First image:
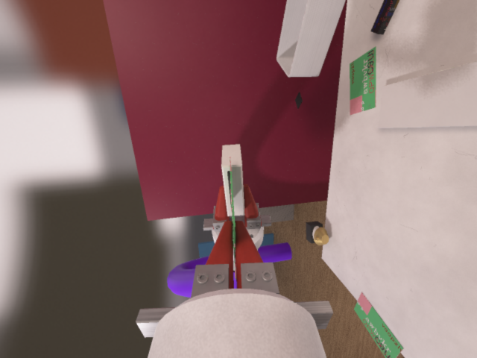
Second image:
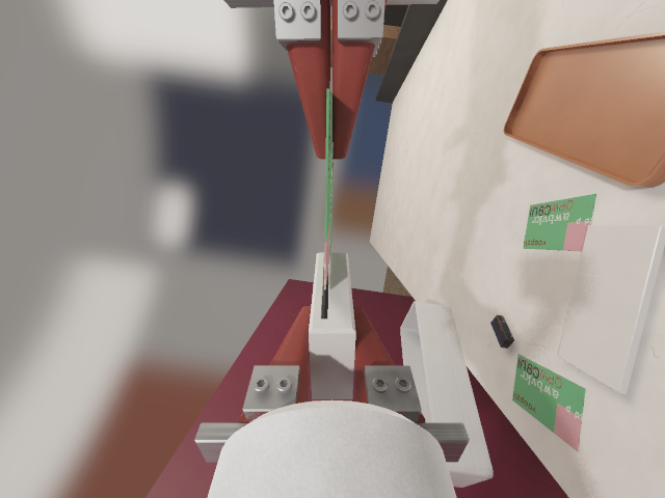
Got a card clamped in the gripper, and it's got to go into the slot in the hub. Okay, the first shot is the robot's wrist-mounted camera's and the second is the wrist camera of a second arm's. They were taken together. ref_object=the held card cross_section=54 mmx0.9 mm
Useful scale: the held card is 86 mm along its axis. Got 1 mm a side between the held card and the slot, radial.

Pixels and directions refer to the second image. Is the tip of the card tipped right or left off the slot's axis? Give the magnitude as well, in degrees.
1 deg left
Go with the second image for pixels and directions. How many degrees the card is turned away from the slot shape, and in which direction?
3° clockwise
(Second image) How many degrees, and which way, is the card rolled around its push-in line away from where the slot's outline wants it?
3° clockwise.
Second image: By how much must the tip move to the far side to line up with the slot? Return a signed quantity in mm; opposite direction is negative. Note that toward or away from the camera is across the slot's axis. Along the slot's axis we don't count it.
-16.9
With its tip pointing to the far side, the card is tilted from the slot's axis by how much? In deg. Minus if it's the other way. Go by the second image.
-2
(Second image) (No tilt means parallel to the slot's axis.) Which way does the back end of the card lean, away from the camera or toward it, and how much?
Away from the camera, 2 degrees.
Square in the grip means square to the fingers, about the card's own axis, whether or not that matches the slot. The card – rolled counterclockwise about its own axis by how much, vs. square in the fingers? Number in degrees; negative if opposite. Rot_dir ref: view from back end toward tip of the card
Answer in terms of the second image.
0
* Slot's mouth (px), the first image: [231, 193]
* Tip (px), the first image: [230, 180]
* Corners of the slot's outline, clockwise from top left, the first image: [227, 171], [230, 170], [234, 212], [231, 212]
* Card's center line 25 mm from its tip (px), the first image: [231, 196]
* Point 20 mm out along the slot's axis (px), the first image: [231, 206]
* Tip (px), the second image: [328, 263]
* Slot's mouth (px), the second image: [325, 282]
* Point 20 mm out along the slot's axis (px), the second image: [325, 248]
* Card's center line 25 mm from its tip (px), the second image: [329, 223]
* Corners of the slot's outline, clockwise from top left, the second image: [324, 256], [329, 256], [327, 318], [321, 318]
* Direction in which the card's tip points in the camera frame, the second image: [-0.02, 0.90, 0.43]
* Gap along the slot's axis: 1.2 mm
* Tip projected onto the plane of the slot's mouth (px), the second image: [328, 265]
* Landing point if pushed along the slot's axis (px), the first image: [230, 180]
